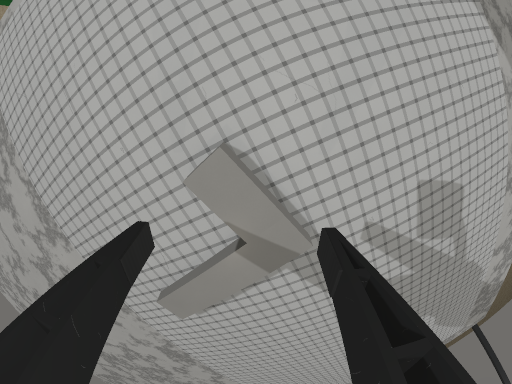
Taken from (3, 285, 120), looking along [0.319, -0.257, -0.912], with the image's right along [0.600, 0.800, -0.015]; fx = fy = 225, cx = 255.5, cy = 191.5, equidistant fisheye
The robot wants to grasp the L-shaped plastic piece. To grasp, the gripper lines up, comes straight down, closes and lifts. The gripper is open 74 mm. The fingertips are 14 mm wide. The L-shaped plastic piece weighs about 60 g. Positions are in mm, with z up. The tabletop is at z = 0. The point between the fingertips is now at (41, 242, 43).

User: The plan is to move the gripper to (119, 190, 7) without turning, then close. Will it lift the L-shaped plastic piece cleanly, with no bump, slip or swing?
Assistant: No

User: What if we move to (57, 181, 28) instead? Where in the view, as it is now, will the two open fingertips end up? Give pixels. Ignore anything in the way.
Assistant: (128, 277) and (235, 290)

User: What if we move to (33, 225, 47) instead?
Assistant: (118, 243) and (275, 254)

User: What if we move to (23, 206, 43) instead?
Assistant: (92, 239) and (225, 253)

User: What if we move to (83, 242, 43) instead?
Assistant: (213, 289) and (352, 288)

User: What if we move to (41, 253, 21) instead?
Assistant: (181, 200) and (326, 204)

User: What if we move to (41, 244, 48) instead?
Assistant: (150, 239) and (326, 245)
